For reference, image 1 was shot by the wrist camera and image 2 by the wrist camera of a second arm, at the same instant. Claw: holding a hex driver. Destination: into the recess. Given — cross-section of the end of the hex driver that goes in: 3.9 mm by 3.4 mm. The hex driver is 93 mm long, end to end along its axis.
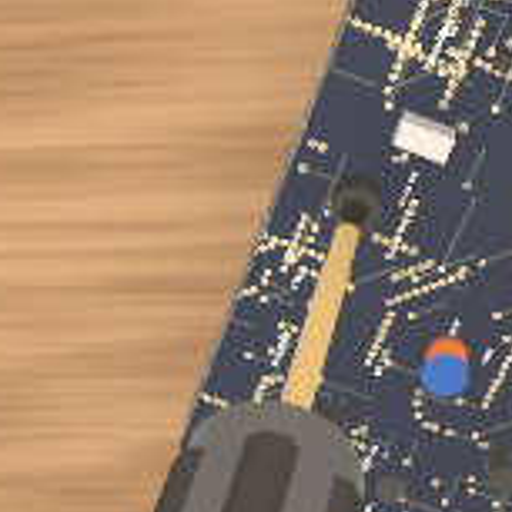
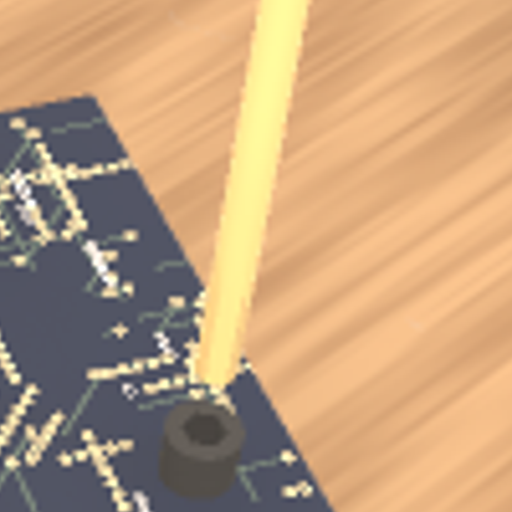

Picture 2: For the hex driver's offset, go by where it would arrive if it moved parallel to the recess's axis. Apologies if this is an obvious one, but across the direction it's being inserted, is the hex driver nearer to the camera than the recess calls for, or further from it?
further
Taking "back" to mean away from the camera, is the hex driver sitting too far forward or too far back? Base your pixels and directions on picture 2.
too far back
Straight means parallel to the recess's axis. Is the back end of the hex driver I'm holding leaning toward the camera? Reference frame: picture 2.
No.
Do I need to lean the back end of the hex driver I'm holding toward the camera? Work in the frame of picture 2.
Yes.
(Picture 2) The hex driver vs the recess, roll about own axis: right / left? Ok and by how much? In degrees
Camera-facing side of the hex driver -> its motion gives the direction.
Can't tell exactly from this view: probably between 19 degrees left and 11 degrees right. A closer look or another angle would help.
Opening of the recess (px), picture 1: (355, 211)
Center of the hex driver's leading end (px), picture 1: (346, 234)
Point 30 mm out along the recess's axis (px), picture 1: (347, 306)
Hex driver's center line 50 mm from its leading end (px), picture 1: (282, 446)
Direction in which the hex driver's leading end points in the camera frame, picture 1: [0.20, -0.67, 0.72]
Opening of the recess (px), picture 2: (204, 429)
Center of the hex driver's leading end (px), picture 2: (214, 375)
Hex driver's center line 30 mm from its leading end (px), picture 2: (268, 89)
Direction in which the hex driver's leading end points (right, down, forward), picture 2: [-0.07, 0.72, 0.69]
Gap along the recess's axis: 6.0 mm
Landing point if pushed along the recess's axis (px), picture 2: (206, 419)
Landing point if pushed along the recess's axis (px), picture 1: (348, 216)
